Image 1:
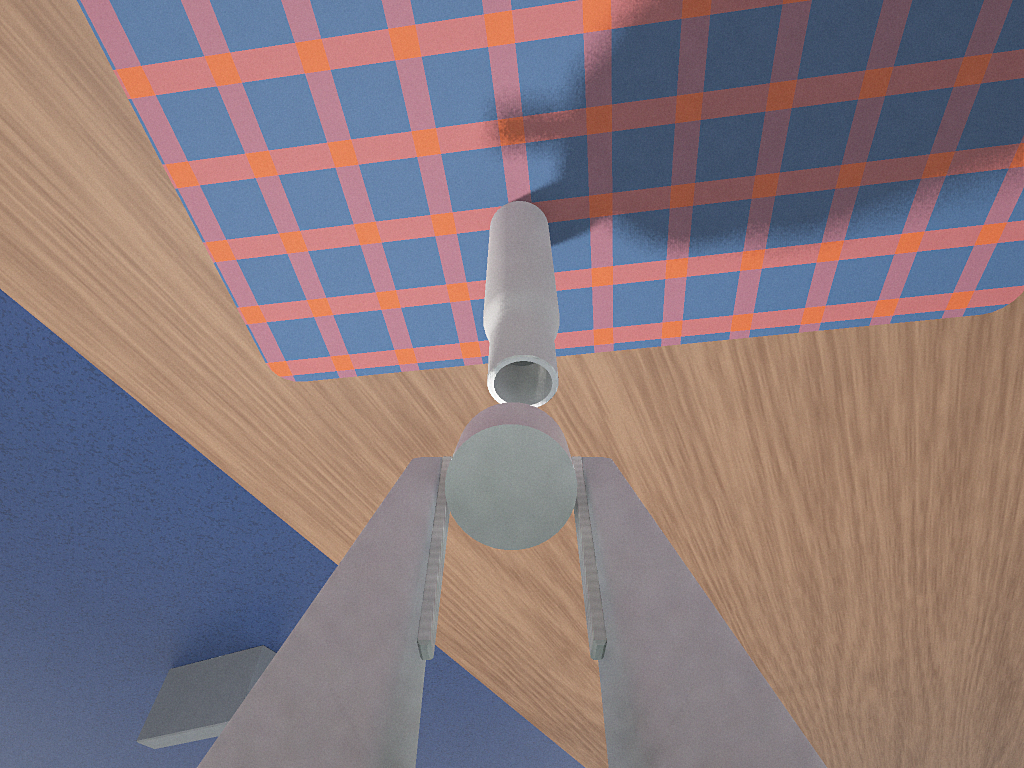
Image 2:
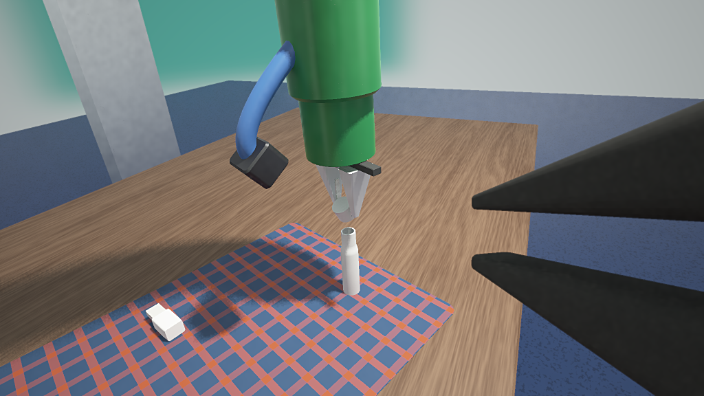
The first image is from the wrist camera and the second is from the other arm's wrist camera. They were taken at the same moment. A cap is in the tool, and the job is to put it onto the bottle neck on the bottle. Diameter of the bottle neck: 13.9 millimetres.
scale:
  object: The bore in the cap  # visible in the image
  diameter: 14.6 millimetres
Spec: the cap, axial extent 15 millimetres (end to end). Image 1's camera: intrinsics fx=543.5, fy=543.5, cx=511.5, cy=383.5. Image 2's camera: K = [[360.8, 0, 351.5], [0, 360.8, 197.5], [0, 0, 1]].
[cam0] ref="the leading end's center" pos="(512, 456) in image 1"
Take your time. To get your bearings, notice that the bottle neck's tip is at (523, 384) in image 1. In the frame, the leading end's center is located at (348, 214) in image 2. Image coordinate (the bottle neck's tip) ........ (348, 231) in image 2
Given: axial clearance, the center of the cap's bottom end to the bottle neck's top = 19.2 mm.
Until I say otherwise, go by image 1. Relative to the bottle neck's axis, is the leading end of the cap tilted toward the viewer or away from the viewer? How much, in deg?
30° away
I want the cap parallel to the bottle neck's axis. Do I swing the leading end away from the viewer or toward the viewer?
toward
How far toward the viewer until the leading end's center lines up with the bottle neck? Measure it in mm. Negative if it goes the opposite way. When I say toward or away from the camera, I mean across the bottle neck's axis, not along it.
-0.4
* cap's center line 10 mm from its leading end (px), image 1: (511, 476)
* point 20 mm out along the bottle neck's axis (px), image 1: (524, 461)
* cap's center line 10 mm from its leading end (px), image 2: (343, 207)
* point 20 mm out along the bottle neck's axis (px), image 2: (347, 212)
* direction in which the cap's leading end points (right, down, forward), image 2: [0.41, 0.61, 0.68]
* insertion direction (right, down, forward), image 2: [0.04, 0.89, 0.45]
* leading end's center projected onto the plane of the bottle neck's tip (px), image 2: (349, 232)
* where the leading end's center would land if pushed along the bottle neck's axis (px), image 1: (512, 382)
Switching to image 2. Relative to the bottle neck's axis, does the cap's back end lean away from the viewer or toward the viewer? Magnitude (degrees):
20° toward
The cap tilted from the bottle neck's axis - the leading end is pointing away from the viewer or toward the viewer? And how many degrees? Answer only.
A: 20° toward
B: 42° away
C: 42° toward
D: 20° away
D
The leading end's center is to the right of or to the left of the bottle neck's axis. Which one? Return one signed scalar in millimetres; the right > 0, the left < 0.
0.9
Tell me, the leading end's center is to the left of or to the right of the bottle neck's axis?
right
